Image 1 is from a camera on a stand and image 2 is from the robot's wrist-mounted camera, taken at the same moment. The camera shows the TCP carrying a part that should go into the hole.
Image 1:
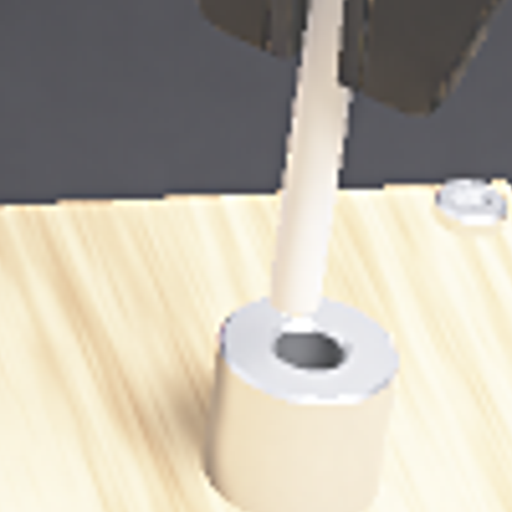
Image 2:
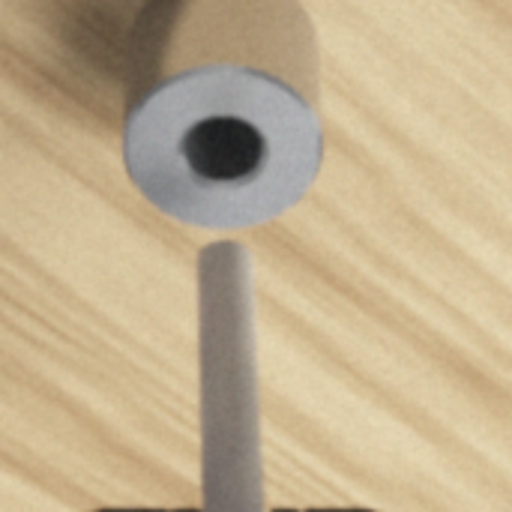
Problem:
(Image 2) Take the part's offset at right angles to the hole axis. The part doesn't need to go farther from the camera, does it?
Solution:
No, it doesn't.
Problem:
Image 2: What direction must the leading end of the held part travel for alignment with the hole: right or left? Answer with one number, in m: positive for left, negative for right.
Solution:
0.0002
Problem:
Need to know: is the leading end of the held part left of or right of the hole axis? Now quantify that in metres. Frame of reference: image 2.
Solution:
0.0002 m right
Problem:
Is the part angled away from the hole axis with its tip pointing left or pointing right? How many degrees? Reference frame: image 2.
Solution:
2° left
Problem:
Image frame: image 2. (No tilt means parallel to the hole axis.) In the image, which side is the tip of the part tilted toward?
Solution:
Left
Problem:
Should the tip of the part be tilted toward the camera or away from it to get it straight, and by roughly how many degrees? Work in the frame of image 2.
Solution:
Away from the camera, 3°
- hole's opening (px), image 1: (309, 345)
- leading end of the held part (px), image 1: (292, 303)
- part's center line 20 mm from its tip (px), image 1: (320, 112)
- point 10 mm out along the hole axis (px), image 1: (323, 248)
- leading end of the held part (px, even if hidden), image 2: (224, 256)
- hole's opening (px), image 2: (222, 153)
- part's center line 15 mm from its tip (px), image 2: (229, 401)
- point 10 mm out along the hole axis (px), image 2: (222, 237)
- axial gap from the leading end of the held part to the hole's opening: 0.0068 m
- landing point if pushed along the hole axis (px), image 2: (224, 200)
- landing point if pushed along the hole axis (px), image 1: (283, 370)
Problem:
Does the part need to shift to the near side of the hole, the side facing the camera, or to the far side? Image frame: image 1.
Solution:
far
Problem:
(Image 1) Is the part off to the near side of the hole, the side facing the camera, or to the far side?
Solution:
near
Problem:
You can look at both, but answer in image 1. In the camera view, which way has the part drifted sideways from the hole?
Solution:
To the left
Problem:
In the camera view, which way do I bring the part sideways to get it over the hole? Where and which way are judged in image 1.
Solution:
To the right
